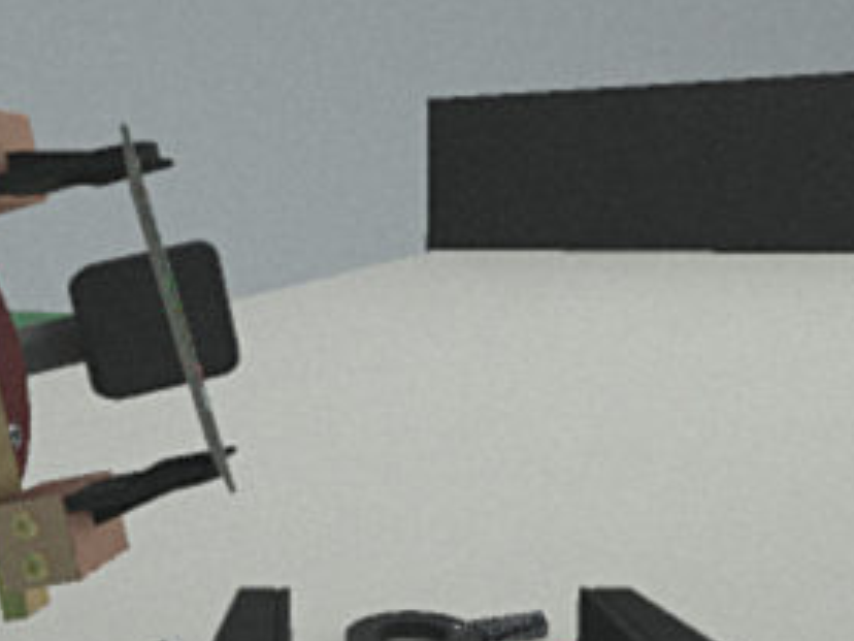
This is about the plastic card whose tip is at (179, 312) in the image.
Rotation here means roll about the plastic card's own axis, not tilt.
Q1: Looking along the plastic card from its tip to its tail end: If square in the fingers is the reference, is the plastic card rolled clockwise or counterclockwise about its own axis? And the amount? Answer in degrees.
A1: 4° counterclockwise
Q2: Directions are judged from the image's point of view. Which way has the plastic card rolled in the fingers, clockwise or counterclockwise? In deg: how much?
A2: 4° counterclockwise
